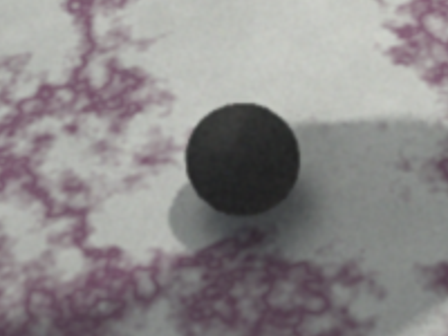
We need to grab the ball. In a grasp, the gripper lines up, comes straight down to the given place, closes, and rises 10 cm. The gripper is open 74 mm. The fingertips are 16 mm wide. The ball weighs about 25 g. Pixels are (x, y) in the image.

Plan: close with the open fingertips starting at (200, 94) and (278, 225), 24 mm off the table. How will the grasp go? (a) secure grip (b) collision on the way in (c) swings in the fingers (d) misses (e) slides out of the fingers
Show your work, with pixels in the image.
Way in: clear.
The fingers overlap it by 19 mm from their tips.
Width at the pads: 41 mm
Once gripped, the pads press on it about 10° from head-on.
Weight: about 25 g
Center of mass: (243, 159), 2 mm horizontally from the middle of where it's gripped
The pads can hold that.
Answer: a
